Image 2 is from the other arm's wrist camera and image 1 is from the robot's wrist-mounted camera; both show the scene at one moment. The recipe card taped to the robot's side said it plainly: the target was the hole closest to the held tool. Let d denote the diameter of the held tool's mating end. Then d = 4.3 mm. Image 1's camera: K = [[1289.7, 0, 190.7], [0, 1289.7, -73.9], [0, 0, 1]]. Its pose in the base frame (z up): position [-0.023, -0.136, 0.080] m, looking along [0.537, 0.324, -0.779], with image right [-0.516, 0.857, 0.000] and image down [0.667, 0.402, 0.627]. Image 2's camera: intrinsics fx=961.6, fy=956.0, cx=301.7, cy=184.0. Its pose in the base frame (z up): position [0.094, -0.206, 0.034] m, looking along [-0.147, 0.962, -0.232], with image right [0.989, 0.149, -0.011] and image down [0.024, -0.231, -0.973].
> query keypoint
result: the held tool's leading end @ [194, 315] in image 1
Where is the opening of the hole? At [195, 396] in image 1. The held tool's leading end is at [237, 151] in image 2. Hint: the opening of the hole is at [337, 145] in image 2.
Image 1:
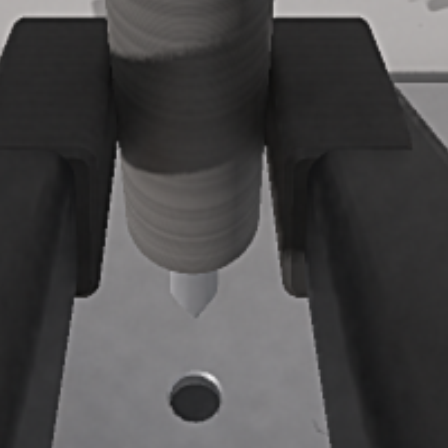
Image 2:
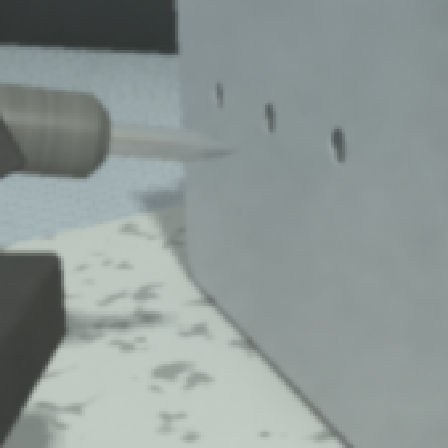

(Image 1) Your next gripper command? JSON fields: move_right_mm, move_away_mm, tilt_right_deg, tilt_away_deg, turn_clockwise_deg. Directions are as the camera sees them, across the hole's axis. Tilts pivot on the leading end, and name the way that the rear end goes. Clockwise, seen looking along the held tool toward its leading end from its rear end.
{"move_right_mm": 0.1, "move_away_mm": 0.6, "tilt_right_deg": 0, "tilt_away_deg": 10, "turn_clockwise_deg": 0}
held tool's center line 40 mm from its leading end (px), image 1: [190, 76]
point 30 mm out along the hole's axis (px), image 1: [196, 207]
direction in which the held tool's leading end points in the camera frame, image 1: [0.01, 0.65, 0.76]
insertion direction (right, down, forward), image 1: [0.00, 0.78, 0.63]
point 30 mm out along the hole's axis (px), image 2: [126, 165]
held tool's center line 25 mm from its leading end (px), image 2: [50, 132]
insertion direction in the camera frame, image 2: [0.92, -0.10, 0.37]
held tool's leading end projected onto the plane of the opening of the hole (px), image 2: [337, 142]
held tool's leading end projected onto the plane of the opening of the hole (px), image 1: [194, 401]
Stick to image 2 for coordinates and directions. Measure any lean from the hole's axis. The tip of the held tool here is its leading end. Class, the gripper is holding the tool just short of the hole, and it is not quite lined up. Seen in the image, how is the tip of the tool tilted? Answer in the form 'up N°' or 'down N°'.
down 10.1°
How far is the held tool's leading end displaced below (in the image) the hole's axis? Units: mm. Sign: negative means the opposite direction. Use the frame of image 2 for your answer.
-0.6
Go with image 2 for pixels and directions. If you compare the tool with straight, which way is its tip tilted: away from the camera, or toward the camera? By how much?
Away from the camera, 2.7 degrees
